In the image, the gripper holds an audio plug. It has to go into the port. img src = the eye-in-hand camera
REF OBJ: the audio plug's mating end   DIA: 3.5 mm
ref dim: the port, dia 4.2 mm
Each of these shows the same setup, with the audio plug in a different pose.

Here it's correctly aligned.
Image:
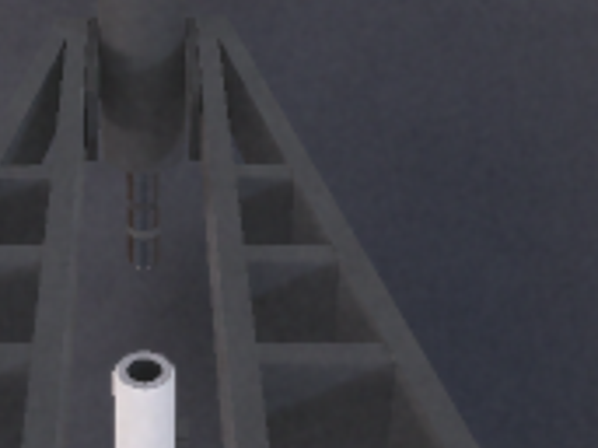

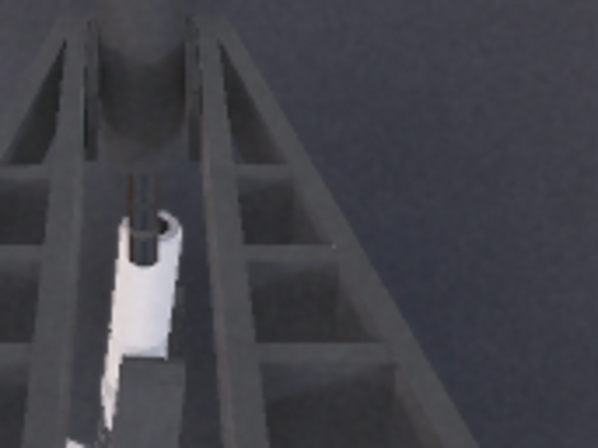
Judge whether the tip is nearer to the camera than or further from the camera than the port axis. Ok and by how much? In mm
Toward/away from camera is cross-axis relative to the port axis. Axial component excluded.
7.9 mm nearer
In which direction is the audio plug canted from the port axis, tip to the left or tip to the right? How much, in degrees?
6° right

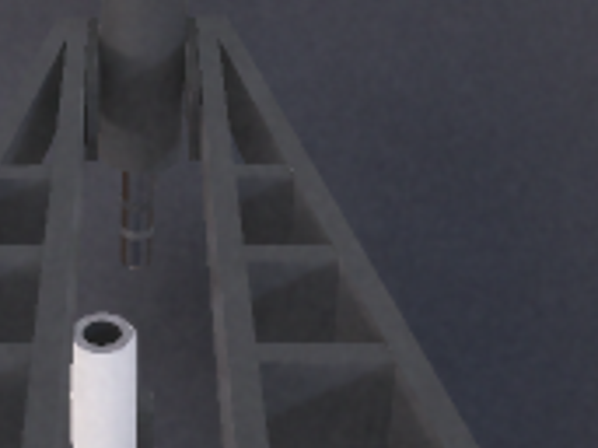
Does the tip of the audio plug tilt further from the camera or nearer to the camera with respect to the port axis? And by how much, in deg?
1° nearer
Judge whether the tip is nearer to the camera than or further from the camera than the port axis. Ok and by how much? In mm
9.7 mm further
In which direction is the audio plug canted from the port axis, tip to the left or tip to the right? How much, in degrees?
2° left

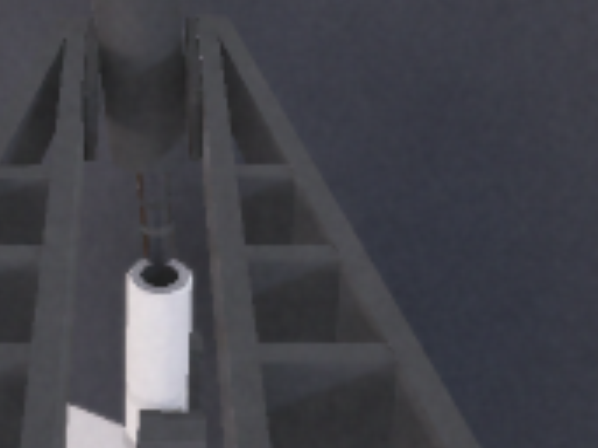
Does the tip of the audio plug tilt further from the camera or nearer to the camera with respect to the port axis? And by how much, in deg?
0°
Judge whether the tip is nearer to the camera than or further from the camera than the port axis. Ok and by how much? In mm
2.7 mm further
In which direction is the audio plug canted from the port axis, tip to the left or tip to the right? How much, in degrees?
6° right

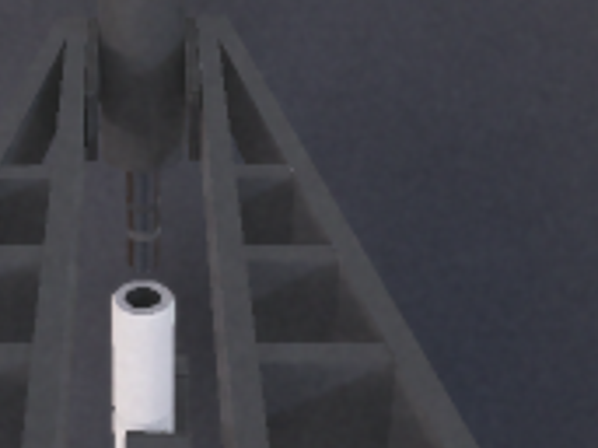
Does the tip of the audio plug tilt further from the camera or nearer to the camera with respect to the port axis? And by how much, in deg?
1° nearer
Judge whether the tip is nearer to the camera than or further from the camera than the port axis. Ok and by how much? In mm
2.5 mm nearer
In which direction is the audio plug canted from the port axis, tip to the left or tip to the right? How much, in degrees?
0°

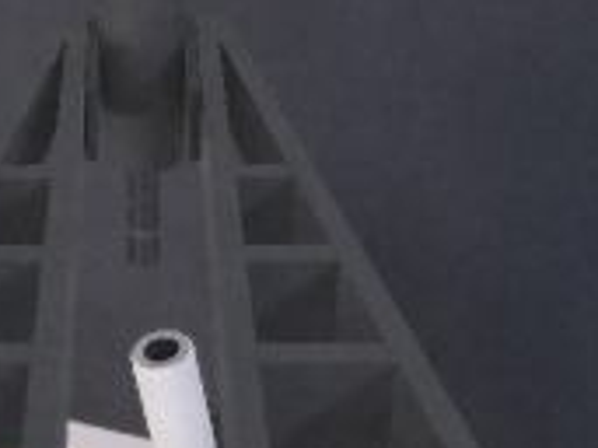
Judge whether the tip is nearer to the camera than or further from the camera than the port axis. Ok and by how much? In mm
2.7 mm further
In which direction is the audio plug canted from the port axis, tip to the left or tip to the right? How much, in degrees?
11° left

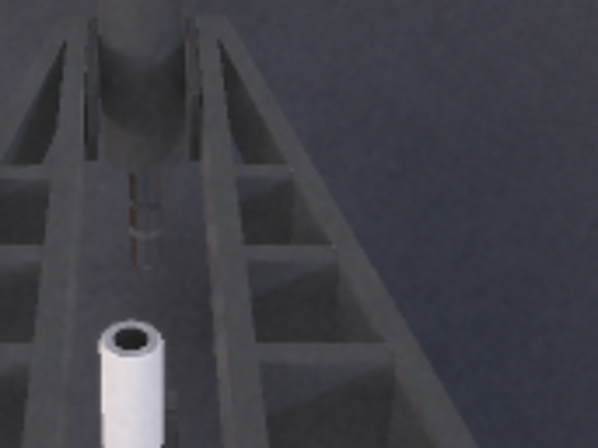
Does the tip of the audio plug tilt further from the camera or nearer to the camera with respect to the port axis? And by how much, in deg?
1° nearer
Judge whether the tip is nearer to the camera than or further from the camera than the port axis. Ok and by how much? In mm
0.1 mm nearer
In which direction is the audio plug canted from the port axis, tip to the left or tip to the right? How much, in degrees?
1° right

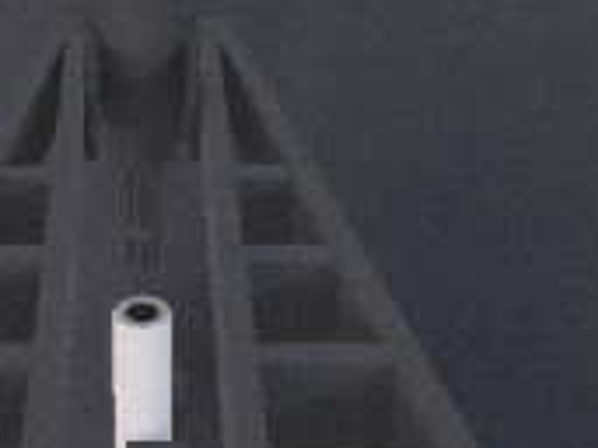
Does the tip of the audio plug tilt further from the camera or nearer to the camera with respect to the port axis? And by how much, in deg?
3° further
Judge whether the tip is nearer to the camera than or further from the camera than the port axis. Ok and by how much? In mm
7.1 mm nearer
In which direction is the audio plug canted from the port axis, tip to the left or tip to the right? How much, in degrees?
0°
